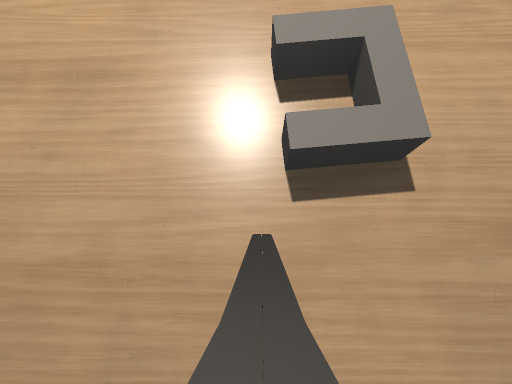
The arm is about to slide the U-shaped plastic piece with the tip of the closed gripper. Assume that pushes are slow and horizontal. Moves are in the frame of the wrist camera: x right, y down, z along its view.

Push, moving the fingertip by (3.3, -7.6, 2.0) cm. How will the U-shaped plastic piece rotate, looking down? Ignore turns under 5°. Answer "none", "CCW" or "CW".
CW

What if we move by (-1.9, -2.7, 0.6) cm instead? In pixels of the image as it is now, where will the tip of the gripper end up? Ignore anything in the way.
(226, 186)

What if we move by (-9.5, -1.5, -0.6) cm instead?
(70, 209)

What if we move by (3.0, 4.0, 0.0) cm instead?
(319, 315)

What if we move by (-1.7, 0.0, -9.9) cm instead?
(155, 364)

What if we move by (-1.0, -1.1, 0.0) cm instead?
(242, 216)
